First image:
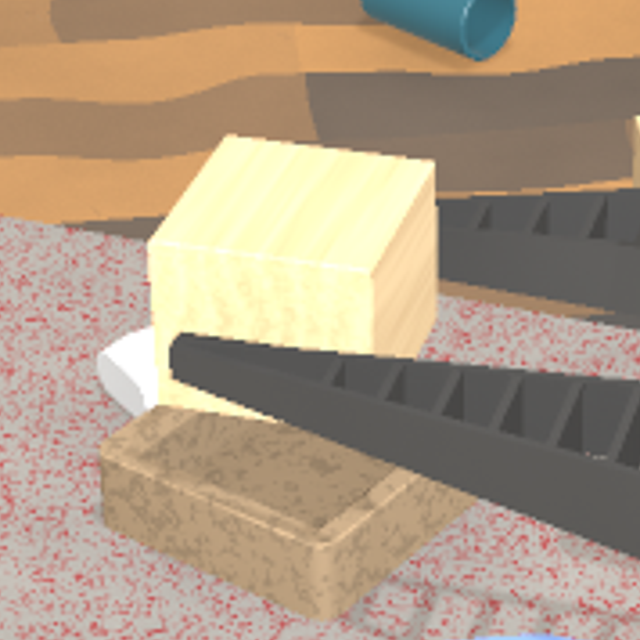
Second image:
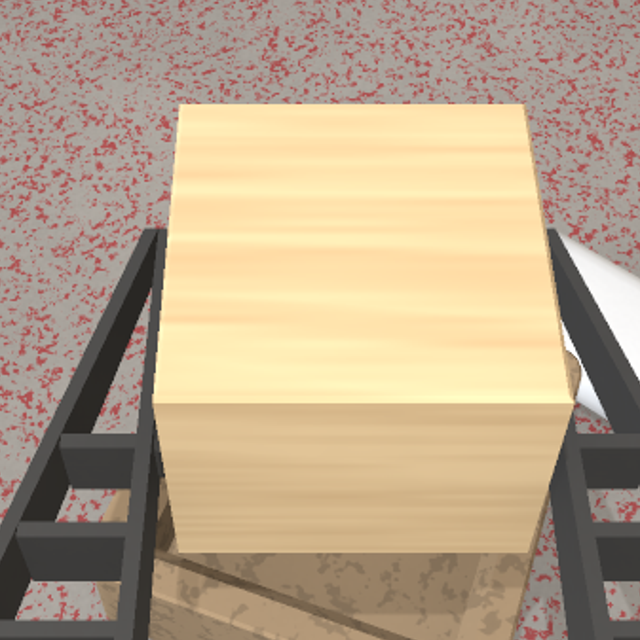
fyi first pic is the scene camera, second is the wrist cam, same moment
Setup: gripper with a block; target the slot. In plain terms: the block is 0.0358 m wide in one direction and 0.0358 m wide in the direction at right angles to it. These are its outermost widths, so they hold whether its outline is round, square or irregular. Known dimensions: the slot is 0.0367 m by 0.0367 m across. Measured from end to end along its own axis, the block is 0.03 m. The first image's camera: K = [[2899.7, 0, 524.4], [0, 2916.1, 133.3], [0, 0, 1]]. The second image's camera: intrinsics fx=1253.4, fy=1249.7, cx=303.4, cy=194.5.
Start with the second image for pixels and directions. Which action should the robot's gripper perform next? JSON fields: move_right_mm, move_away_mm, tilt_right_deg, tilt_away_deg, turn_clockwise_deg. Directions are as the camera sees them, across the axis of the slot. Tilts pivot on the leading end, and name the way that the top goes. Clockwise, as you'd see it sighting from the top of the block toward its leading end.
{"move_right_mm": 0.2, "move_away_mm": 1.0, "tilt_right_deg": 0, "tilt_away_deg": 0, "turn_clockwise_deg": 20}

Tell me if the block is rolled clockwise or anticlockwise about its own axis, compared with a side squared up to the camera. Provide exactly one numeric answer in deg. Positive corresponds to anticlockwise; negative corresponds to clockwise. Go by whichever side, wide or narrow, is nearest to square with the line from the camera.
+4
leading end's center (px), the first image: [300, 362]
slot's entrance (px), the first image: [298, 428]
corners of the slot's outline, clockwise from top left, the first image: [139, 443], [280, 344], [453, 412], [317, 519]
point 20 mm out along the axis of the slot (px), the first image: [294, 323]
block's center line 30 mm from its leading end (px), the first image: [295, 200]
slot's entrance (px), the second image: [348, 453]
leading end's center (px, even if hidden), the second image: [349, 403]
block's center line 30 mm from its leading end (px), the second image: [357, 236]
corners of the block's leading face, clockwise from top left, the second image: [201, 279], [489, 279], [522, 550], [183, 550]
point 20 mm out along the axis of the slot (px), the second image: [353, 362]
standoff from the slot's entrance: 13.0 mm
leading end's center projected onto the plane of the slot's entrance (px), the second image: [346, 460]
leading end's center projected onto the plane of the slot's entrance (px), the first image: [303, 429]
